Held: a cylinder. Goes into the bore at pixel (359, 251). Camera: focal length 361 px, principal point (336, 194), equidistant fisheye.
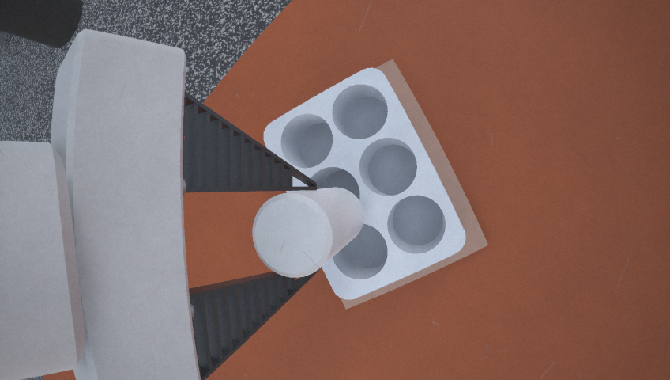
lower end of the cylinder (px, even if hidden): (336, 215)
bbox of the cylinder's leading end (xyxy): [313, 191, 360, 239]
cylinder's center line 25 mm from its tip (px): (324, 221)
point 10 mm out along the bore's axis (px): (355, 254)
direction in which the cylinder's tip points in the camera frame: [0.23, -0.05, 0.97]
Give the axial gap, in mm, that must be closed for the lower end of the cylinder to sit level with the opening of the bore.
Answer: Hard to tell when looking along the axis: about 0 to 8 mm. A look from the side would settle it.
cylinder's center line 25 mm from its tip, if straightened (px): (323, 219)
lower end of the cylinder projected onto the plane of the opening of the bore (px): (338, 215)
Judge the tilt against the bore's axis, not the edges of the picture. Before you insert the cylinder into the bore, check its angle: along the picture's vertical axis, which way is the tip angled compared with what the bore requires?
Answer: Up
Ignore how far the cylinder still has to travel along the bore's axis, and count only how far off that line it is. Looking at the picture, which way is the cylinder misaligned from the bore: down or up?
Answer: Up
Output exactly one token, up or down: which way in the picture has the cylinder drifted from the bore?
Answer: up
